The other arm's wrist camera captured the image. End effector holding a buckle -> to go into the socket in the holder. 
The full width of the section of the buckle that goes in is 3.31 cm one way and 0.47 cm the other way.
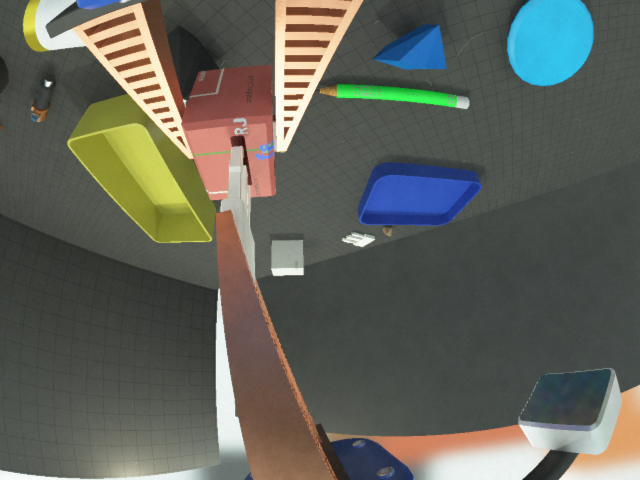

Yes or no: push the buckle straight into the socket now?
Yes. It's lined up and straight, so push it straight in.

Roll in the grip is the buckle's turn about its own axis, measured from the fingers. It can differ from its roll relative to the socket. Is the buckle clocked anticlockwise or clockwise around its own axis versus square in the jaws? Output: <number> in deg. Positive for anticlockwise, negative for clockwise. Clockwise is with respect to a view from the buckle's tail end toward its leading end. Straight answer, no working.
0

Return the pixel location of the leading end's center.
[241, 169]

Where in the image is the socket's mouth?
[242, 163]

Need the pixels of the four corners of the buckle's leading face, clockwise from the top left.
[231, 146], [242, 146], [250, 188], [241, 189]

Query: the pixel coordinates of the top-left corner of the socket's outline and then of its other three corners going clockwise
[229, 136], [244, 135], [252, 185], [240, 186]

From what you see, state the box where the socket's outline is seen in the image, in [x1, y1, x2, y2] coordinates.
[229, 135, 252, 186]

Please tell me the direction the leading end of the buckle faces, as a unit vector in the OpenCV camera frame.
[-0.12, -0.90, 0.41]

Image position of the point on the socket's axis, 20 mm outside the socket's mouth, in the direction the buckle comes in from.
[240, 200]

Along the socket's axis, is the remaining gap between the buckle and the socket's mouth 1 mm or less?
No

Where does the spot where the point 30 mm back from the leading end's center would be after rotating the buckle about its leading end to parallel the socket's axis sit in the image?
[239, 230]

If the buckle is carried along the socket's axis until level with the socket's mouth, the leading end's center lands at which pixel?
[242, 163]
